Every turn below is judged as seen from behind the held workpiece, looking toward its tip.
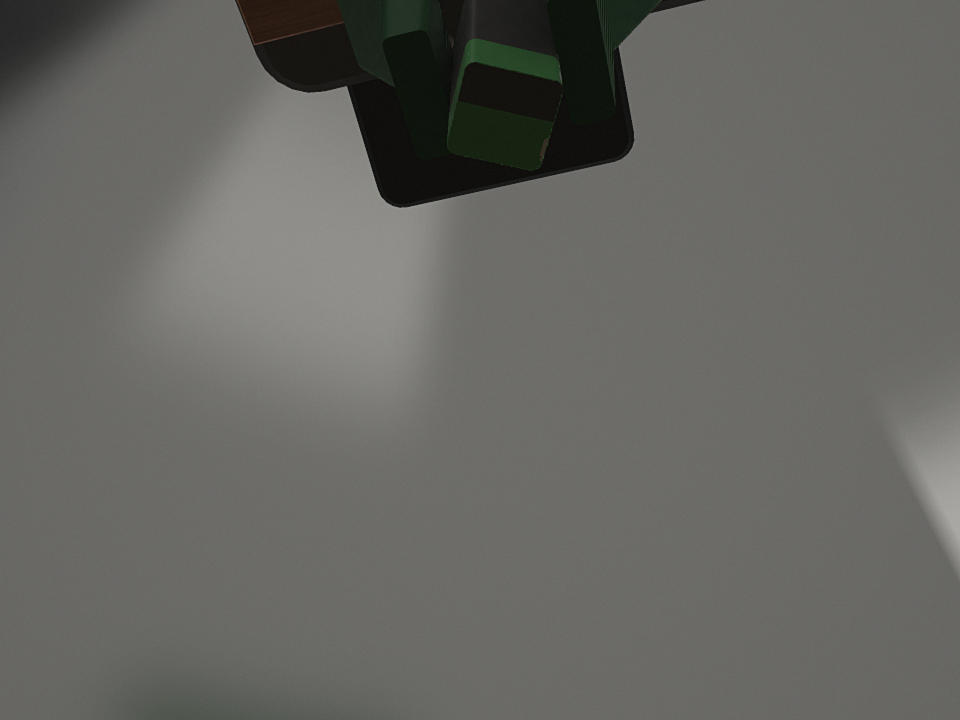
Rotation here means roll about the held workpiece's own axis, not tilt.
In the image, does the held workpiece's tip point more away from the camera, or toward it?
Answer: Toward

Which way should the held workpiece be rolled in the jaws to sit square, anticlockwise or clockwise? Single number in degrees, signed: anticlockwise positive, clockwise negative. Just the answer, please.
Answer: -27.3
